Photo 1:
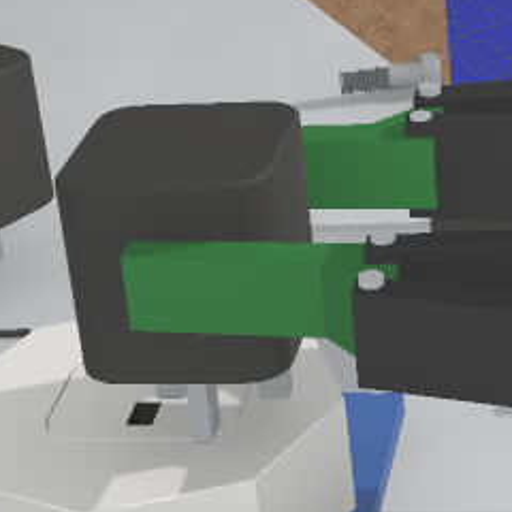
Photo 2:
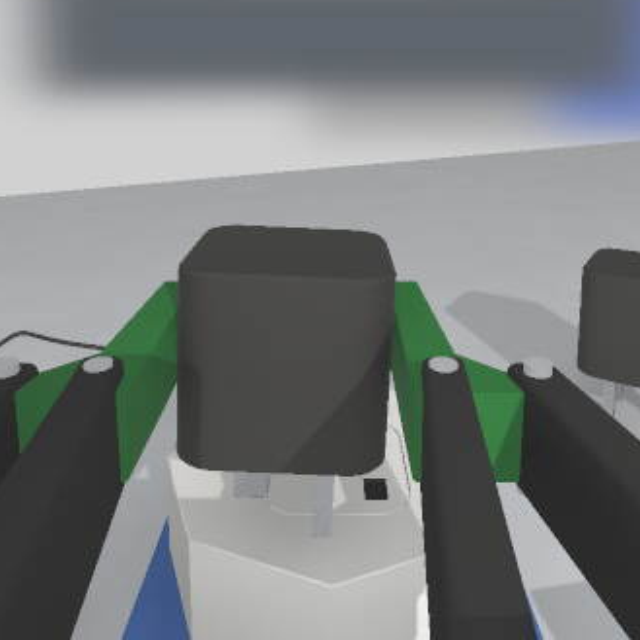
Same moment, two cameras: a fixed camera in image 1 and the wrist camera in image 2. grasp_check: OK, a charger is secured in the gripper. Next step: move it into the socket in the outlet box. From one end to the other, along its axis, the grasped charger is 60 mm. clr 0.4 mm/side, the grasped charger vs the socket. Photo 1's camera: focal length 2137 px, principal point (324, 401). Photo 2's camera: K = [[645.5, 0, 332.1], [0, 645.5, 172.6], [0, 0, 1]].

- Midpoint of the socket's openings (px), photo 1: (151, 395)
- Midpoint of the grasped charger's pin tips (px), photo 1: (215, 416)
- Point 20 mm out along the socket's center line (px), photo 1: (138, 312)
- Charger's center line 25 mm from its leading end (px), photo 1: (200, 306)
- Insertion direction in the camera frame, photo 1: [0.10, 0.86, 0.50]
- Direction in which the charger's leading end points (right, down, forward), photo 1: [0.09, 0.88, 0.46]
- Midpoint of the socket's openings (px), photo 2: (336, 462)
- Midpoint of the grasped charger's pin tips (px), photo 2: (282, 494)
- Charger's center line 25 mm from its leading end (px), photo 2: (286, 395)
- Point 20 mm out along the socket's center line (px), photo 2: (336, 391)
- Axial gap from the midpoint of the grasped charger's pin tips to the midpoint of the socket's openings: 3 mm
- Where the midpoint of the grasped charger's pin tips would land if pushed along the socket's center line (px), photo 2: (282, 504)
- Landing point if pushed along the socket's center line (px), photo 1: (217, 427)

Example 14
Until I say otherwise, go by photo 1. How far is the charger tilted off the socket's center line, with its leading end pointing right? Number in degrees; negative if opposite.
-0.5

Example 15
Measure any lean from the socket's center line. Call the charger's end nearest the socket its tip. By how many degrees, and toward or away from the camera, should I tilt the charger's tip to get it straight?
2.6 degrees, away from the camera.

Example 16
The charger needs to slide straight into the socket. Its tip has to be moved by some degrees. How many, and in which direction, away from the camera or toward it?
2.6 degrees, away from the camera.

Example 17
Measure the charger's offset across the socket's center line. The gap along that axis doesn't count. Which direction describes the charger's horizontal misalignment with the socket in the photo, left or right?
Right

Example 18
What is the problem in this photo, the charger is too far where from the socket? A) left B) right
B

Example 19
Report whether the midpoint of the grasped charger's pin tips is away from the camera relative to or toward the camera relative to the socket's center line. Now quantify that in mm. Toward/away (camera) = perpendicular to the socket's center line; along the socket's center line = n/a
17 mm toward

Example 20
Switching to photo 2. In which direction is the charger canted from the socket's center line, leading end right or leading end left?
Left

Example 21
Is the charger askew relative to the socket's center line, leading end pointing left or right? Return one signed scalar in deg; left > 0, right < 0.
2.6
